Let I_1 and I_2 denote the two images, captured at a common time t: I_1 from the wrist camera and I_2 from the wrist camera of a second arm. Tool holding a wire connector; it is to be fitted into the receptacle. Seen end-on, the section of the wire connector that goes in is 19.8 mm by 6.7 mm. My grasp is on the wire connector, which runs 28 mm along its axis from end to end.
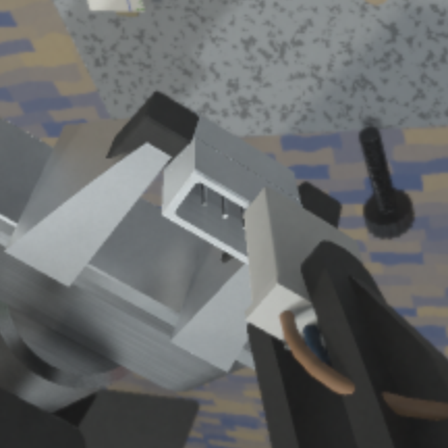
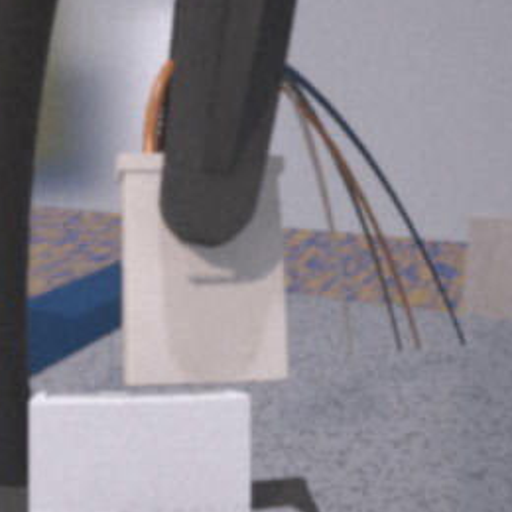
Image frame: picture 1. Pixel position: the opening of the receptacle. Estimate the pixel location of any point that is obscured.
(235, 227)
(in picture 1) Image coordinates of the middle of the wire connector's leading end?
(301, 228)
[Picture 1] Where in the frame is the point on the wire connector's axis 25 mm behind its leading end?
(319, 321)
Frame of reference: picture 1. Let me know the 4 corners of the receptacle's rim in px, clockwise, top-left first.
(197, 180), (297, 239), (271, 270), (172, 213)
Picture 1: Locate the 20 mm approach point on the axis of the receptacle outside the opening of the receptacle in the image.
(241, 298)
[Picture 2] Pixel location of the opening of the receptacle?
(137, 395)
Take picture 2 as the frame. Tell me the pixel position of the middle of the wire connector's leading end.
(205, 383)
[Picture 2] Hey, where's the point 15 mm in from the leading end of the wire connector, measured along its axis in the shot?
(202, 263)
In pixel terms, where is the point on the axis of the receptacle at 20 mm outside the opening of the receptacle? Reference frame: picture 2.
(134, 220)
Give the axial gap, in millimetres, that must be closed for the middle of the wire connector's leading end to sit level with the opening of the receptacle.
1 mm
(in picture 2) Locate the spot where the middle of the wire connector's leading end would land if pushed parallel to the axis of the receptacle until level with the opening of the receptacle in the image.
(205, 389)
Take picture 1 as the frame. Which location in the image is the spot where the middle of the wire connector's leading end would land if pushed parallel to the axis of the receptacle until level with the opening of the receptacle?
(300, 225)
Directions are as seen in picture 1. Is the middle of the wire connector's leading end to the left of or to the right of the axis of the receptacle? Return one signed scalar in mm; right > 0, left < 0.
11
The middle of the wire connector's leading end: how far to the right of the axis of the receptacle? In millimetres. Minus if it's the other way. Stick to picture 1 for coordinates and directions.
11
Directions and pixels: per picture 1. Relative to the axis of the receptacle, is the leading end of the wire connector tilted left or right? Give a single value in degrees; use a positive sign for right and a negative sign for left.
0
